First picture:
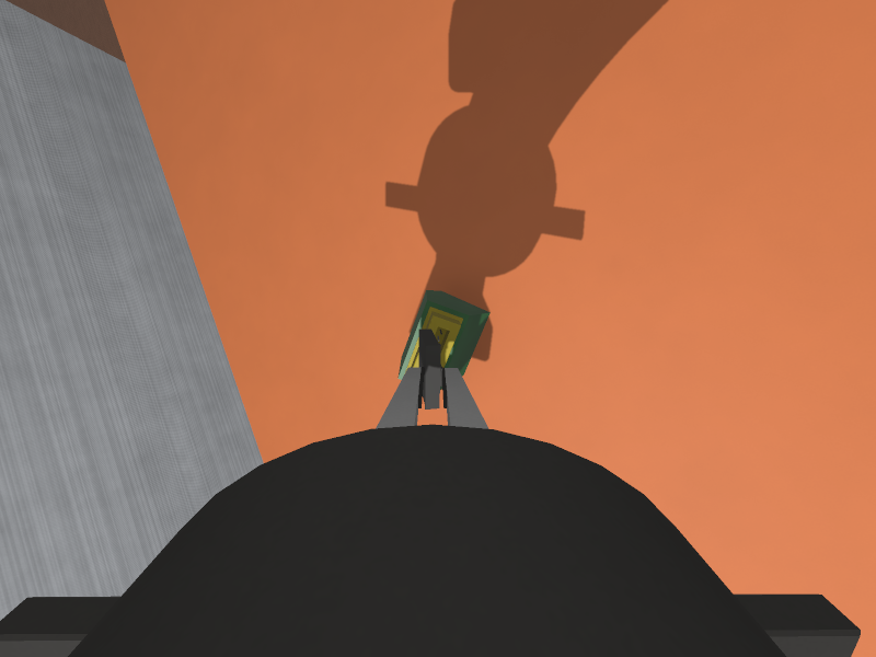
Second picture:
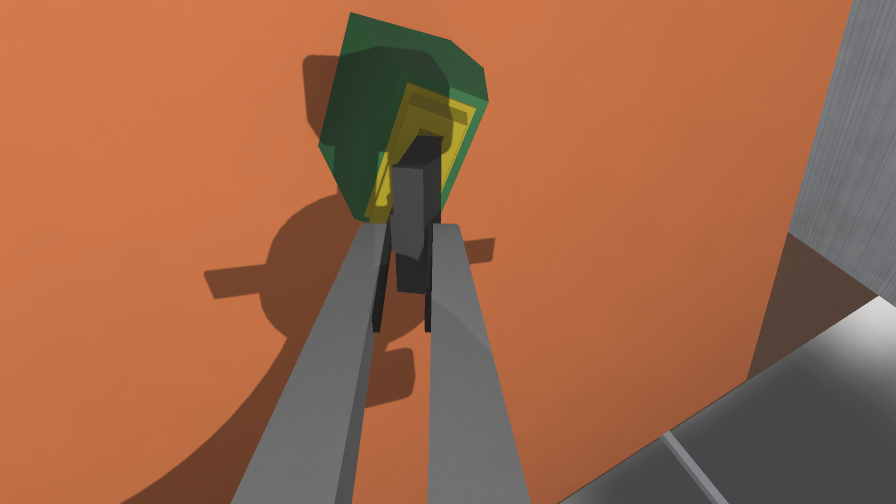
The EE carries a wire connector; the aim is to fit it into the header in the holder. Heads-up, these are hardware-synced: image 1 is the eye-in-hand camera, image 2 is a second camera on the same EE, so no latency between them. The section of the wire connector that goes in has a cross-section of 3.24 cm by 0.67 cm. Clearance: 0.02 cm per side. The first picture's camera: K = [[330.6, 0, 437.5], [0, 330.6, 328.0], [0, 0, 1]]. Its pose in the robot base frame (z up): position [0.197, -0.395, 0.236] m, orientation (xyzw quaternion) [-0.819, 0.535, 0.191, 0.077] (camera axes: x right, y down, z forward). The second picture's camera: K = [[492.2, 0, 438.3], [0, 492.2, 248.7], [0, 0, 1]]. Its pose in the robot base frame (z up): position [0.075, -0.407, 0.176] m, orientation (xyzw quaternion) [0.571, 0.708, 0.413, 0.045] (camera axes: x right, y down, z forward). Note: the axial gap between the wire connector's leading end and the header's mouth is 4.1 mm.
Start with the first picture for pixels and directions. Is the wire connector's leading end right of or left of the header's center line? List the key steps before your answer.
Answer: Leading end at (424, 356), header at (433, 354)
Gap along the axis ≈ 4.1 mm
Pushed straight in, it lands at (424, 354)
Its miss has a component of 8.8 px left
Scale that way ≈ 1.77 px/mm
Offset = 8.8 / 1.77 = 5.0 mm
So: Left

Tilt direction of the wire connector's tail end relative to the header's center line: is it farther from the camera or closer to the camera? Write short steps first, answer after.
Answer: Leading end at (424, 356)
20 mm back along its center line: (430, 372)
If it were straight, that would be at (425, 370)
The difference has a component of 2.5 px farther from the camera
At about 1.87 px/mm, that's 2.5 / 1.87 = 1.3 mm
Its tail end leans asin(1.3 / 20) = 4° that way, so its leading end points closer to the camera
So: Farther

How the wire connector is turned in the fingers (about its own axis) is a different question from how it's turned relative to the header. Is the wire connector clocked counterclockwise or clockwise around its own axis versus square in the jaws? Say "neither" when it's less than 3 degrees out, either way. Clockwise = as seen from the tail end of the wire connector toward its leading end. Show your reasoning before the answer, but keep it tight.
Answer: Across its leading end, its midline runs from (418, 356) to (430, 356)
Square in the fingers, that would run from (418, 357) to (430, 356)
So it's rolled about 0°
So: neither

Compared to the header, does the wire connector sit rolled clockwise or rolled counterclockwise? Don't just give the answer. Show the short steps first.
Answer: Across its leading end, its midline runs from (418, 356) to (430, 356)
Matched to the header, that would run from (419, 355) to (430, 358)
So it's rolled about 20° counterclockwise
So: Counterclockwise

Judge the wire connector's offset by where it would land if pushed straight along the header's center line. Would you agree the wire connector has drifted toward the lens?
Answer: Yes

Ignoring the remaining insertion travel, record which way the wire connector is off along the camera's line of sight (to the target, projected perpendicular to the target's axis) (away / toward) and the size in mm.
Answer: Toward, 0.9 mm

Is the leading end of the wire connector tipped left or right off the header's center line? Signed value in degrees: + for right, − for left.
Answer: -8
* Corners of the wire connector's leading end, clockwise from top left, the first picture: (418, 329), (431, 328), (430, 382), (418, 383)
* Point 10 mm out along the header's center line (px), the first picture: (434, 361)
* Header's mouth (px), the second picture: (413, 182)
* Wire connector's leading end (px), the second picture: (429, 191)
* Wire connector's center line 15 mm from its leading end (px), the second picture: (418, 214)
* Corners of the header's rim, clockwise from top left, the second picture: (419, 127), (444, 136), (407, 231), (385, 224)
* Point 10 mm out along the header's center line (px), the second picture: (410, 199)
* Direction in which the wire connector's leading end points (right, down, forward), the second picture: [0.17, -0.50, 0.85]
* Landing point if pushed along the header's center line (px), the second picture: (430, 184)

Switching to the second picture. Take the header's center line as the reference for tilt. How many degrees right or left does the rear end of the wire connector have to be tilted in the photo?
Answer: 8° right.

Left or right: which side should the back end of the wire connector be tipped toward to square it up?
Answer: Right
